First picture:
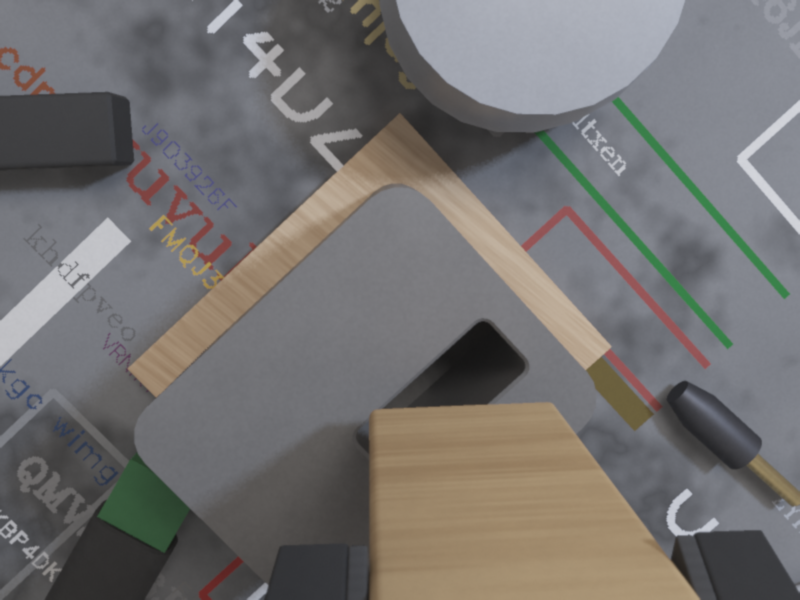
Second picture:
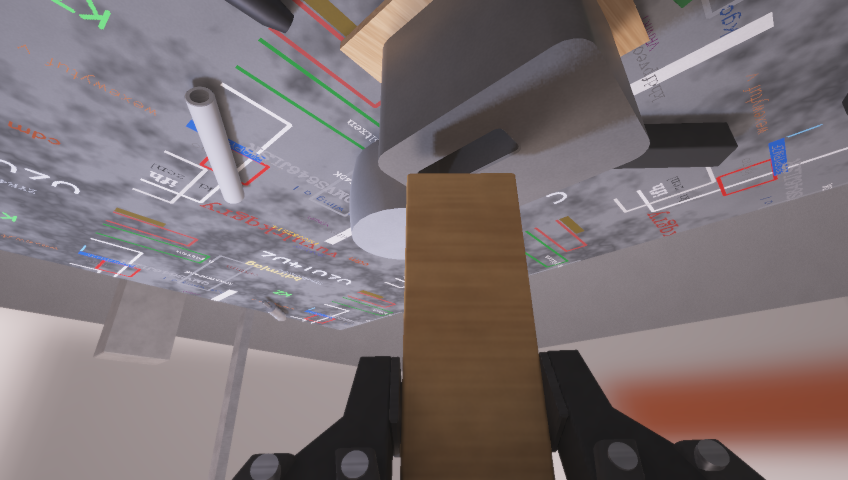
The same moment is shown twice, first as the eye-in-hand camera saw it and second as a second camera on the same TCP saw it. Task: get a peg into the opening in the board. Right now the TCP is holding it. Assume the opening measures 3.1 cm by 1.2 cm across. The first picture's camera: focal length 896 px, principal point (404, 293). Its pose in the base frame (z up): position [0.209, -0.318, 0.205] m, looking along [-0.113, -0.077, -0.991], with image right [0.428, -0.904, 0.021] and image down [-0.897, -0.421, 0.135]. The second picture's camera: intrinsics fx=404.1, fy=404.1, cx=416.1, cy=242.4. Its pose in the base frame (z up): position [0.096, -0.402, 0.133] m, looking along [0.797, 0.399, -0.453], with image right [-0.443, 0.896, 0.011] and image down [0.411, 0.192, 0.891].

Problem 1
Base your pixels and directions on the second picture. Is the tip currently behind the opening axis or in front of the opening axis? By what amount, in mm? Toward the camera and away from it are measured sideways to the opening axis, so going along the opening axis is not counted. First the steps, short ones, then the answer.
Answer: The second picture: tip at (459, 185), opening at (466, 162)
The first picture: tip at (463, 438), opening at (440, 402)
Let g be the gap along the axis, d the offset away from the second picture's camera, and s the offset to the right in the second picture
s ≈ -2.5 mm
In the second picture it looks 6.2 mm out along the axis: 0.79 g + 0.61 d + 0.01 s = 6.2
In the first picture it looks 6.5 mm out along the axis: 0.26 g - 0.96 d - 0.07 s = 6.5
Solving: g = 10.7 mm, d = -3.7 mm
=> 3.7 mm in front
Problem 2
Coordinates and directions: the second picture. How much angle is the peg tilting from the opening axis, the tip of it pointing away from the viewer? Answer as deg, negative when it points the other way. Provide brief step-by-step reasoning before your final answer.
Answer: Tip at (459, 185)
50 mm back along its center line: (468, 363)
If it were straight, that would be at (472, 363)
The difference has a component of 0.7 px toward the viewer
At about 0.81 px/mm, that's 0.7 / 0.81 = 0.9 mm
Its rear end leans asin(0.9 / 50) = 1° that way, so its tip points away from the viewer
=> 1
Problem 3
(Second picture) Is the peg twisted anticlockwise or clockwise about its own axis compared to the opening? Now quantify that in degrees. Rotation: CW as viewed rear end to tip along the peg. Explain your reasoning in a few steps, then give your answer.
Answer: Across its tip, its midline runs from (407, 185) to (512, 185)
Matched to the opening, that would run from (420, 204) to (505, 163)
So it's rolled about 41° clockwise
=> 41° clockwise
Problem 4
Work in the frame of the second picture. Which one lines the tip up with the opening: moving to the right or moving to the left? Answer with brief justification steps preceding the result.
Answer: Tip at (459, 185), opening at (466, 162)
Gap along the axis ≈ 10.7 mm
Pushed straight in, it lands at (457, 155)
Its miss has a component of 8.2 px to the left
Scale that way ≈ 3.33 px/mm
Offset = 8.2 / 3.33 = 2.5 mm
=> right
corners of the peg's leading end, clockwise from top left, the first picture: (368, 409), (555, 401), (556, 467), (371, 475)
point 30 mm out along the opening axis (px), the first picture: (453, 457)
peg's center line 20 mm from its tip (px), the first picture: (478, 483)
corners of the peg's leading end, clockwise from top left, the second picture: (406, 173), (516, 173), (508, 196), (408, 196)
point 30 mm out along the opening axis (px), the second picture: (473, 250)
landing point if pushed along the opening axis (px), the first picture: (457, 420)
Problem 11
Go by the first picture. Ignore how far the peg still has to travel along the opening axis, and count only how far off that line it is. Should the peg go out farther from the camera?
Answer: No
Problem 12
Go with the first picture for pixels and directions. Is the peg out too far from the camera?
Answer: Yes
